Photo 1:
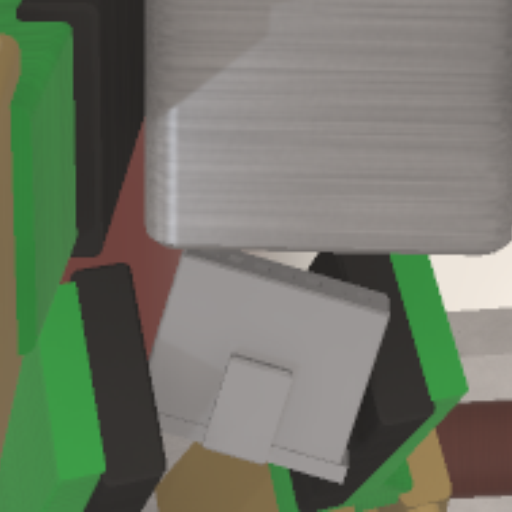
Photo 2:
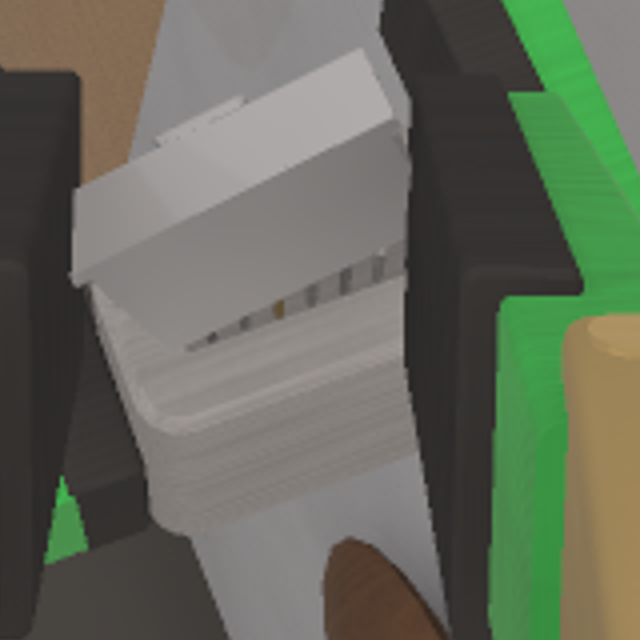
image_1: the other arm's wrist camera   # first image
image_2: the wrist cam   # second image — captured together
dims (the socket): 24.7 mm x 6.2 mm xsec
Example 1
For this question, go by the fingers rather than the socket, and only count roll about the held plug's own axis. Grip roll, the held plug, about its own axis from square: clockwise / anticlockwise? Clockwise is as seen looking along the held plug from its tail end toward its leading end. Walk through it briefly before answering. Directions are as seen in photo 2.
Across its leading end, its midline runs from [156, 325] to [431, 190]
Square in the fingers, that would run from [147, 271] to [444, 244]
So it's rolled about 22° anticlockwise
Final answer: anticlockwise
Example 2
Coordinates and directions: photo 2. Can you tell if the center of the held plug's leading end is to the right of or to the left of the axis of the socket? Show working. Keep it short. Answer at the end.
Leading end at [293, 258], socket at [314, 268]
Gap along the axis ≈ 7.9 mm
Pushed straight in, it lands at [291, 293]
Its miss has a component of 21.0 px to the left
Scale that way ≈ 12.32 px/mm
Offset = 21.0 / 12.32 = 1.7 mm
Final answer: left
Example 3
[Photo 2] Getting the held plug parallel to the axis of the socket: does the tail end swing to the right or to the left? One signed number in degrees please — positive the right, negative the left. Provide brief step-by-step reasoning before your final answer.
Leading end at [293, 258]
20 mm back along its center line: [216, 163]
If it were straight, that would be at [299, 156]
The difference has a component of 82.9 px to the left
At about 14.29 px/mm, that's 82.9 / 14.29 = 5.8 mm
Its tail end leans asin(5.8 / 20) = 17° that way, so its leading end points to the right
Final answer: 17
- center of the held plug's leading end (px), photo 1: [287, 274]
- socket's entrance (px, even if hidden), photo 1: [311, 214]
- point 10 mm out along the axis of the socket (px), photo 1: [309, 297]
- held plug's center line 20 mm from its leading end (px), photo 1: [235, 436]
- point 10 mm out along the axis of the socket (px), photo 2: [317, 223]
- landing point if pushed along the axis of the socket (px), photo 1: [289, 208]
